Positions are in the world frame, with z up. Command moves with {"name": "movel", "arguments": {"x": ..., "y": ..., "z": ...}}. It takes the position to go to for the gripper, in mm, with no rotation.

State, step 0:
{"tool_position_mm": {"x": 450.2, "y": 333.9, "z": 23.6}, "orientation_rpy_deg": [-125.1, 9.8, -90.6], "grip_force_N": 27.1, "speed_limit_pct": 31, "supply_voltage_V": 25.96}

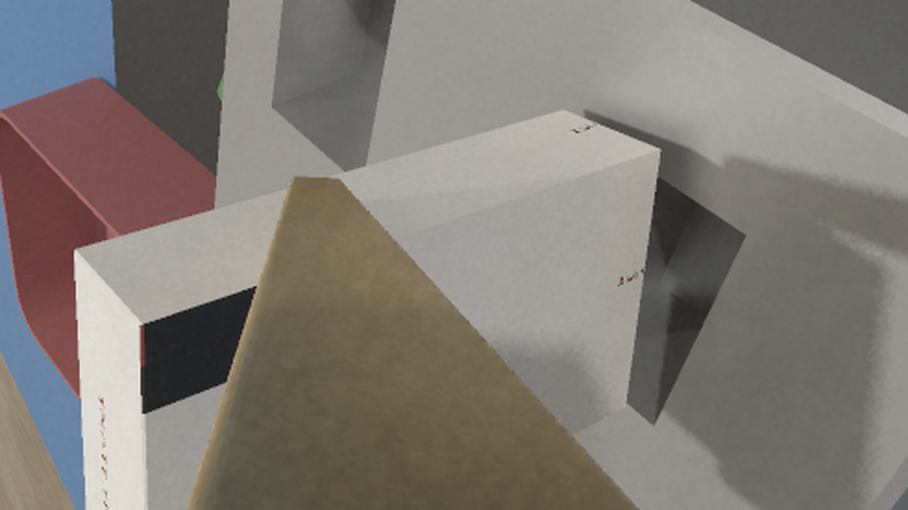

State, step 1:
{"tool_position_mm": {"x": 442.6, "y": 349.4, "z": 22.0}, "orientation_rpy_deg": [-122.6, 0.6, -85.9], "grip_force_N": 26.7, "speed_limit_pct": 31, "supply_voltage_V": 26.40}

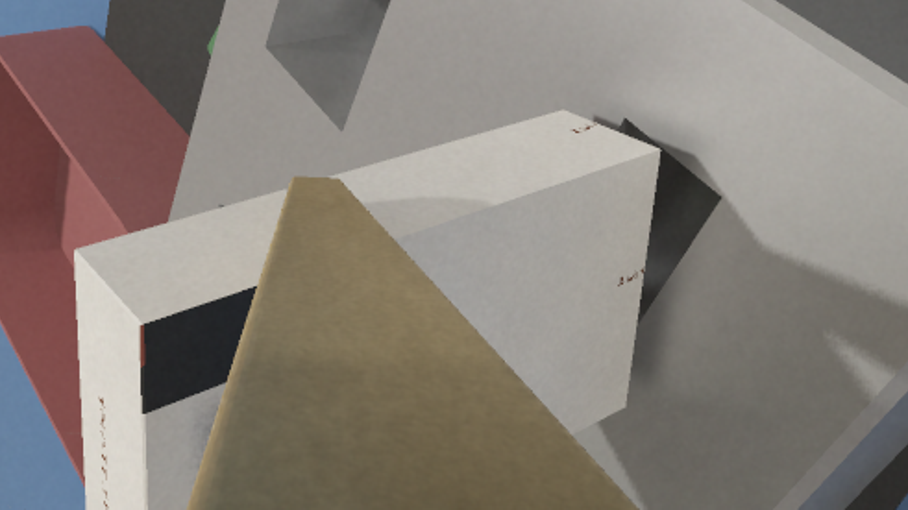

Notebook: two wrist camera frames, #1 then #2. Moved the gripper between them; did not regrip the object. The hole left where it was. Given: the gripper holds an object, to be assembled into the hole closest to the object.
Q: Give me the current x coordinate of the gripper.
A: 442.6 mm

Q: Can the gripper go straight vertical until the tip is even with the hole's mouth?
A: {"name": "movel", "arguments": {"x": 442.6, "y": 349.4, "z": 17.9}}

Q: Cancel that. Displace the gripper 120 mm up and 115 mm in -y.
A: {"name": "movel", "arguments": {"x": 442.6, "y": 234.4, "z": 142.0}}
